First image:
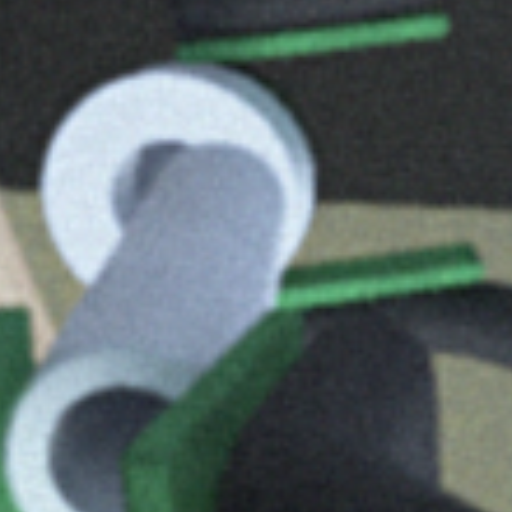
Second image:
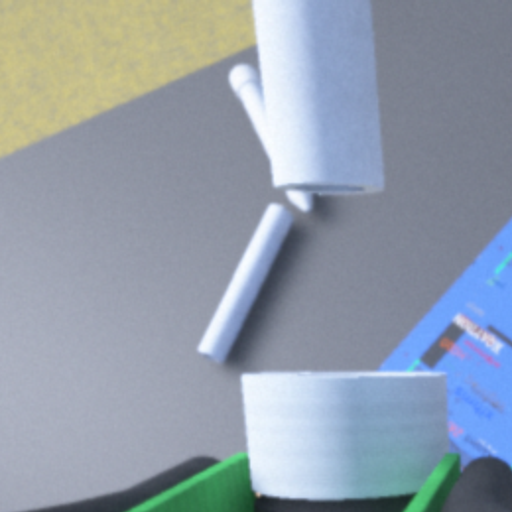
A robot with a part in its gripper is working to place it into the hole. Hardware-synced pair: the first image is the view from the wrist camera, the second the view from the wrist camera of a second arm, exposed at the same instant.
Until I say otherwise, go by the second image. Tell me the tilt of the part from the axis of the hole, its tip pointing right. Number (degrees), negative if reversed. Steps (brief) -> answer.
Tip at x=330, y=188
10 mm back along its center line: x=321, y=87
If it were straight, that would be at x=324, y=89
The difference has a component of 3.1 px left
At about 9.73 px/mm, that's 3.1 / 9.73 = 0.3 mm
Its back end leans asin(0.3 / 10) = 2° that way, so its tip points right
Answer: 2
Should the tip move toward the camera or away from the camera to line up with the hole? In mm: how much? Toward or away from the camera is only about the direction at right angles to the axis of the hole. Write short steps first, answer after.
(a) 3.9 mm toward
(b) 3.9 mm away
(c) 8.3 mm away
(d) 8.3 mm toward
The second image: tip at x=330, y=188, hole at x=347, y=374
The first image: tip at x=221, y=206, hole at x=172, y=201
Let g be the gap along the axis, d the offset away from the second image's camera, and s the offset to the right in the second image
s ≈ -0.6 mm
In the second image it looks 20.3 mm out along the axis: 1.0 g + 0.02 d = 20.3
In the first image it looks -2.8 mm out along the axis: 0.23 g + 0.93 d - 0.29 s = -2.8
Solving: g = 20.5 mm, d = -8.3 mm
Answer: c
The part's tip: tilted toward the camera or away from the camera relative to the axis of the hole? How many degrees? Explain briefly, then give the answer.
If it were straight, the part would be seen about 101° from end-on
It's seen about 96° from end-on
Its back end leans 101 - 96 = 5° toward the camera, so its tip points away from the camera
Answer: away, 5°
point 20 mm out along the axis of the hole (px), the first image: x=134, y=235
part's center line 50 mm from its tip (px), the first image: x=177, y=323
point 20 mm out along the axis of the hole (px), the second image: x=337, y=206
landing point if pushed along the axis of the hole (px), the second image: x=342, y=375
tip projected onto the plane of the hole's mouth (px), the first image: x=251, y=174
